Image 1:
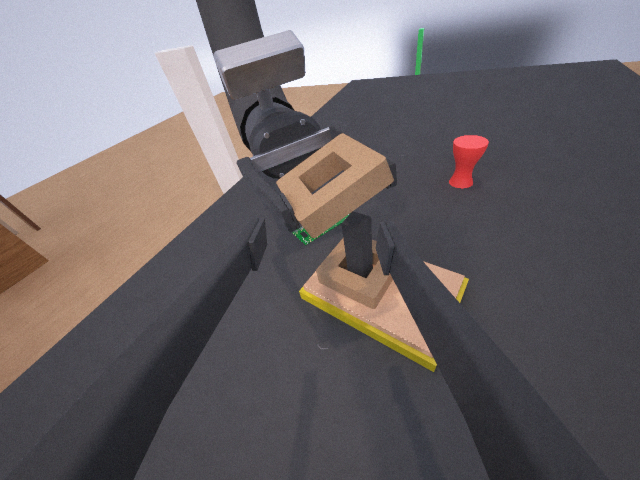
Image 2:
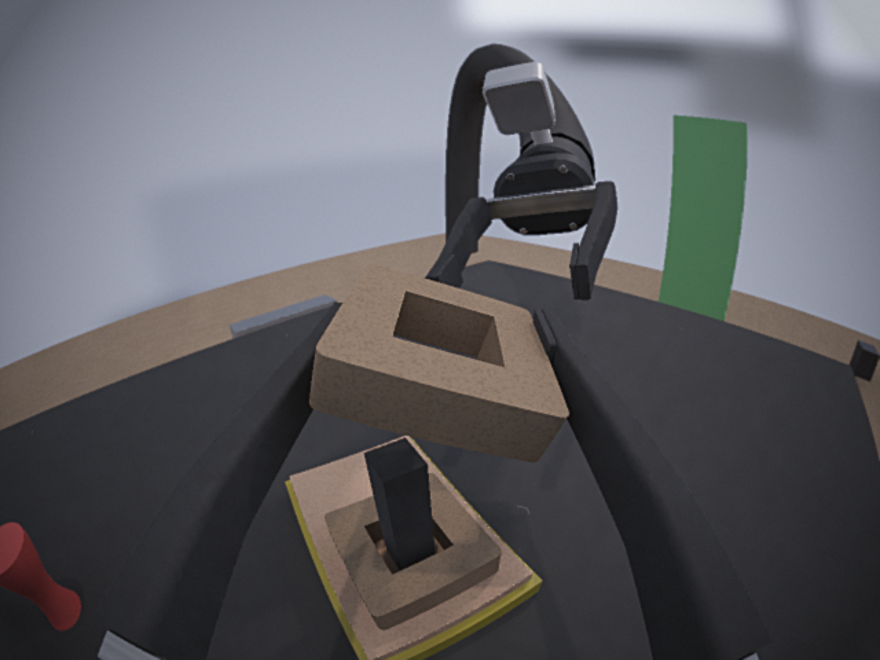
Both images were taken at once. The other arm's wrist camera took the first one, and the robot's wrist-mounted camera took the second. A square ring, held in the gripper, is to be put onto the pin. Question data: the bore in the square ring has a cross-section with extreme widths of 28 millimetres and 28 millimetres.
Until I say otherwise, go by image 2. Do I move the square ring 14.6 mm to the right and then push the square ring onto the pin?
Not yet. That move goes the wrong way. Tilt the square ring's tail end 18.2 degrees to the left and 6.6 degrees further from the camera, pivoting on its leading end. Roll it 32.2 degrees anticlockwise, as seen from its tail end. Move the square ring 14.6 mm to the left. Then push it straight on.
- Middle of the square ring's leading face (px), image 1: (334, 190)
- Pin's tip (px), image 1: (356, 220)
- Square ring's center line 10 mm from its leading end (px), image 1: (327, 178)
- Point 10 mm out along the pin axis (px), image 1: (355, 209)
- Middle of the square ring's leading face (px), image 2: (433, 371)
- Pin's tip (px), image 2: (394, 458)
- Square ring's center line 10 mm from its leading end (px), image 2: (444, 342)
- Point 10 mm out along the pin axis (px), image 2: (391, 436)
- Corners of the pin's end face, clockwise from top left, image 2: (363, 452), (405, 437), (427, 464), (382, 482)
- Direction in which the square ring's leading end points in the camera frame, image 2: [-0.29, 0.84, 0.46]
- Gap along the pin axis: 33.1 mm
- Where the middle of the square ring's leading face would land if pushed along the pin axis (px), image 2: (438, 455)
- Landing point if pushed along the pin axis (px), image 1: (339, 228)

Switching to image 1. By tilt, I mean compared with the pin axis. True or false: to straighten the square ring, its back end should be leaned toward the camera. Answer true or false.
false
